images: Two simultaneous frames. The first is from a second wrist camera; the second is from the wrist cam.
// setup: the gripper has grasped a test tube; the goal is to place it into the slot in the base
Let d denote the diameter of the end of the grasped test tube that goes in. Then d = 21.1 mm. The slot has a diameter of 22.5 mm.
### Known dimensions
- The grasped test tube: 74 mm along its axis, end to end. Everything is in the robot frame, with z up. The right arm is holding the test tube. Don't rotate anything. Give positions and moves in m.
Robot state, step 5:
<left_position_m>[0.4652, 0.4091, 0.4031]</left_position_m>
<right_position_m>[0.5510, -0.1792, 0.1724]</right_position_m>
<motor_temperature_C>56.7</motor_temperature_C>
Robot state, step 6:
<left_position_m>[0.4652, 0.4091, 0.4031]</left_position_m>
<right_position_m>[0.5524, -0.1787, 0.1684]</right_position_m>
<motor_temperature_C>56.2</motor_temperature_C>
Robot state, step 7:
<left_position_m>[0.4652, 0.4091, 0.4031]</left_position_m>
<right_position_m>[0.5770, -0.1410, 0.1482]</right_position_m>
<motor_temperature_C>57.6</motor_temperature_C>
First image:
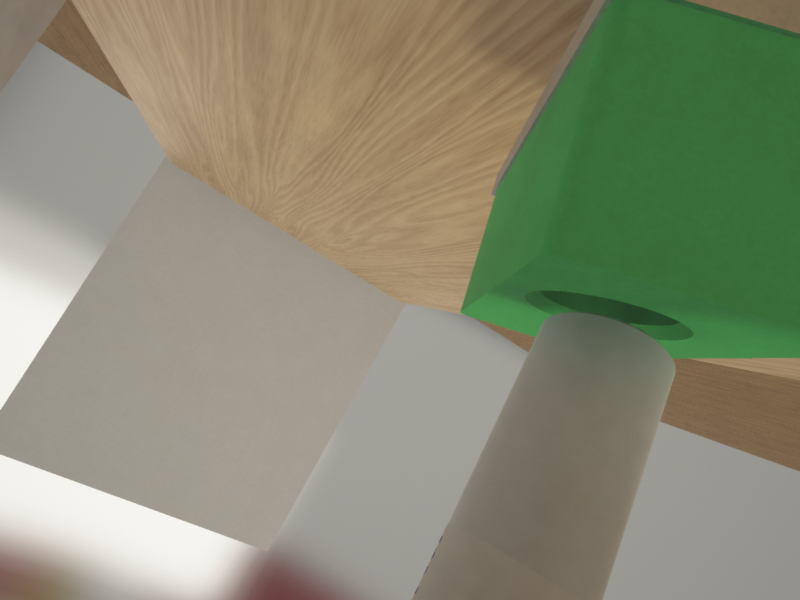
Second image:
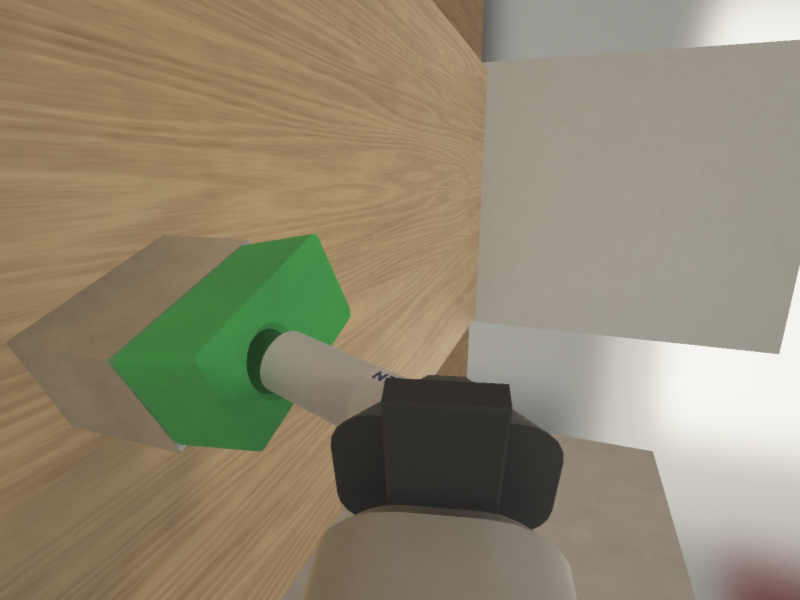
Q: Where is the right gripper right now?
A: [0.5770, -0.1410, 0.1482]
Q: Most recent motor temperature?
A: 57.6 C
